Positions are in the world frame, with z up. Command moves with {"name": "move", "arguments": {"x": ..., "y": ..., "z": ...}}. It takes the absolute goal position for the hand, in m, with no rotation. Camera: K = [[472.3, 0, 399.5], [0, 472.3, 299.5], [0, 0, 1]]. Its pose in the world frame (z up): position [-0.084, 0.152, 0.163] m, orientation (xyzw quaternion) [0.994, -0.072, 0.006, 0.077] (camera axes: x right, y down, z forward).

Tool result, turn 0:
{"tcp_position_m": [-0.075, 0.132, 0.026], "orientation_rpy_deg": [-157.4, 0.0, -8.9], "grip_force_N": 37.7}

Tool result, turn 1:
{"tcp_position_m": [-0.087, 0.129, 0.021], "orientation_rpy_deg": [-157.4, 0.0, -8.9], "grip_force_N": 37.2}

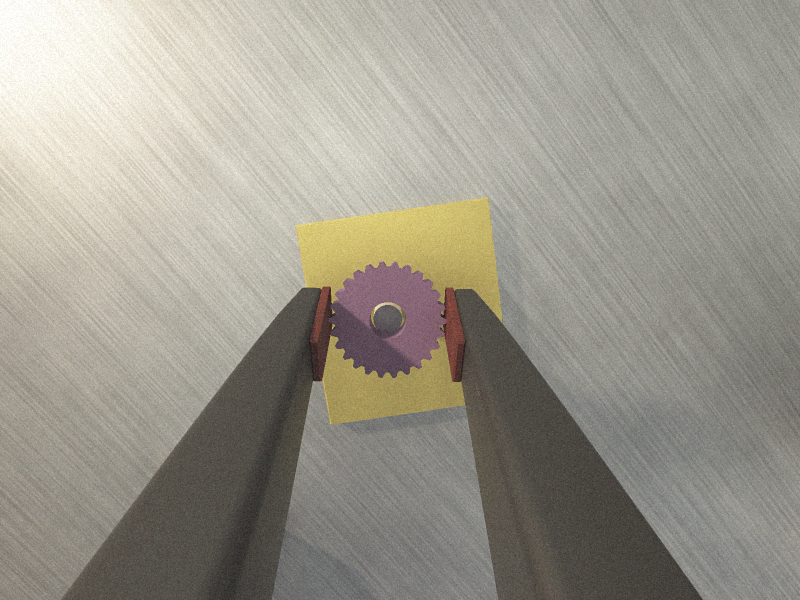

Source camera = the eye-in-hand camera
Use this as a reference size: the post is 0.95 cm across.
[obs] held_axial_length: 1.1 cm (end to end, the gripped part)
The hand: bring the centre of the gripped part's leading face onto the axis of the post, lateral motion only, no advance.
{"name": "move", "arguments": {"x": -0.087, "y": 0.127, "z": 0.021}}

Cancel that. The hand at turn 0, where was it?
[-0.075, 0.132, 0.026]
